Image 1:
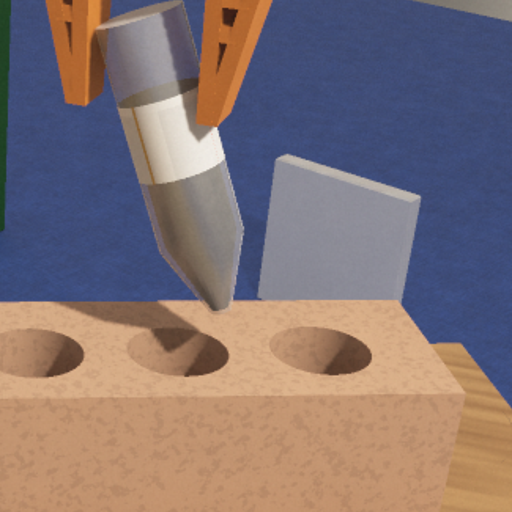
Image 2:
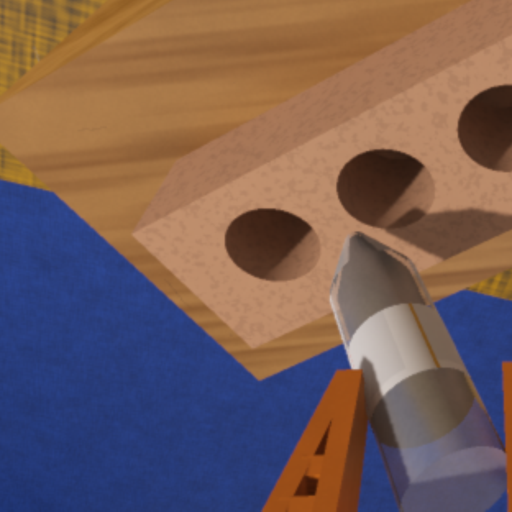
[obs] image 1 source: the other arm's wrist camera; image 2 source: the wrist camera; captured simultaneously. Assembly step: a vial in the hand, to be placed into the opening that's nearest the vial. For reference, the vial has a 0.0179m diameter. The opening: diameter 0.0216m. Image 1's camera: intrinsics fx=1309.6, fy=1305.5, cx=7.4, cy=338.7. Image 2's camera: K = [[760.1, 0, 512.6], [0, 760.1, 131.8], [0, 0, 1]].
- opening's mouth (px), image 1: [177, 351]
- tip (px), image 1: [221, 310]
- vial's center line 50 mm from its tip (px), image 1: [157, 84]
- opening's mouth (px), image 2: [386, 190]
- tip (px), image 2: [355, 239]
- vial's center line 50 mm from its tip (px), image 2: [428, 417]
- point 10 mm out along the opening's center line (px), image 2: [381, 218]
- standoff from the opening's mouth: 8.0 mm
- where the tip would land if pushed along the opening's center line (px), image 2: [360, 217]
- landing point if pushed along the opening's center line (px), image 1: [217, 343]
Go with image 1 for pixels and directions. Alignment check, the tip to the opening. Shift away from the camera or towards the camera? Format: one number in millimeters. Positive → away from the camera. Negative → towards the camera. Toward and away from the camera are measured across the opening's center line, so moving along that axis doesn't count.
-5.4
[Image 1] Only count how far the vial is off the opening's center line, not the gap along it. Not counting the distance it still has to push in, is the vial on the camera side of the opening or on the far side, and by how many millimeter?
On the far side, 5.4 mm.
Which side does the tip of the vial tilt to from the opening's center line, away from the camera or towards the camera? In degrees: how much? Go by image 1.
towards, 5.4 degrees
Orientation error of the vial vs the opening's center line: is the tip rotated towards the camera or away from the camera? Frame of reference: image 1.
towards
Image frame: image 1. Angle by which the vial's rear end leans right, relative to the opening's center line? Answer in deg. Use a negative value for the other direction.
-20.5
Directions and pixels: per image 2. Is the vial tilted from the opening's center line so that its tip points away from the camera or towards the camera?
away
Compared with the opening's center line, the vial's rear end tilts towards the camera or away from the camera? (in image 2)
towards
